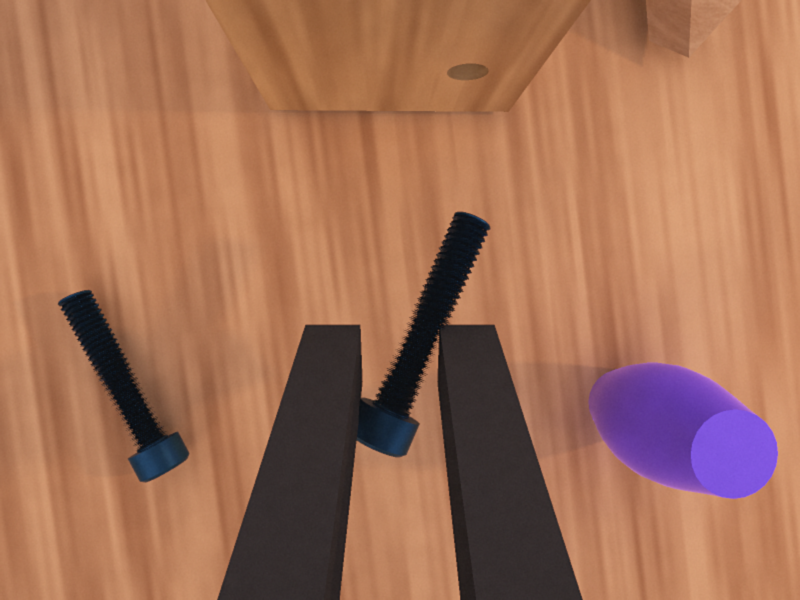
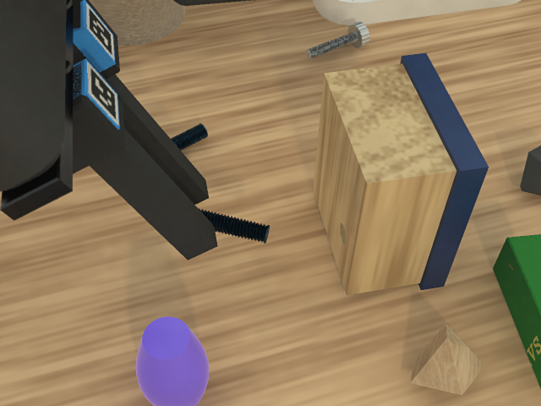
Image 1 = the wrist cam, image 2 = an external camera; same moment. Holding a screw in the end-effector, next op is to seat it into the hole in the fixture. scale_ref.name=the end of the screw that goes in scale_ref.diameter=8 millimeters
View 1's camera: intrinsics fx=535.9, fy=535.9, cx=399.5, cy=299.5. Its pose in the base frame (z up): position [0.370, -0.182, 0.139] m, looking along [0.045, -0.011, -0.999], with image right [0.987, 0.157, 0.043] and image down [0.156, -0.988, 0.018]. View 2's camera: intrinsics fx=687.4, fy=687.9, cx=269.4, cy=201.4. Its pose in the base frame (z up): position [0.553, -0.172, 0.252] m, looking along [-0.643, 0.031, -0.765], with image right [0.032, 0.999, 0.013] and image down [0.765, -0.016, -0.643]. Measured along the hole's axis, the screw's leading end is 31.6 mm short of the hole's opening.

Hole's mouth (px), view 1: [467, 72]
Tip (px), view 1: [472, 219]
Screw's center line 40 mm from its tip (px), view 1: [391, 407]
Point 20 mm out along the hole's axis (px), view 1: [468, 168]
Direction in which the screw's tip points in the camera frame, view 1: [0.40, -0.91, 0.07]
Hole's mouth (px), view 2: [342, 233]
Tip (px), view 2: [267, 234]
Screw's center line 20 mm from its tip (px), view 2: [219, 223]
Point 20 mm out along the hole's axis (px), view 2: [295, 240]
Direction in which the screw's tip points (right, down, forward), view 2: [0.97, 0.22, -0.08]
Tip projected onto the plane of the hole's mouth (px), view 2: [344, 222]
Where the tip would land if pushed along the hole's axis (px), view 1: [472, 58]

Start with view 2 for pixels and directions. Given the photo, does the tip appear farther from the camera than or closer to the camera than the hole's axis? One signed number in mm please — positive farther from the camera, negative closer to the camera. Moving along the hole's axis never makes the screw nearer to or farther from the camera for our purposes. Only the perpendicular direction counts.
-5

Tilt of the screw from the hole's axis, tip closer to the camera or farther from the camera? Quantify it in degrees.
Closer, 12°

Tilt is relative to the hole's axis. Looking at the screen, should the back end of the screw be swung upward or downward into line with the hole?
downward

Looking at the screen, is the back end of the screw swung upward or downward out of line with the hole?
upward

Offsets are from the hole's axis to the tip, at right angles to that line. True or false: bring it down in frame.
True

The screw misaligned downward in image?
No

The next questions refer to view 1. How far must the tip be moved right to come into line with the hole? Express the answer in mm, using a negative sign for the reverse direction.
-1

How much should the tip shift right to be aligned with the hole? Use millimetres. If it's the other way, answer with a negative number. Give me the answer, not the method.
-1

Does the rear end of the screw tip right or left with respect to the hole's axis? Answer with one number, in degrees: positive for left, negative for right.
23
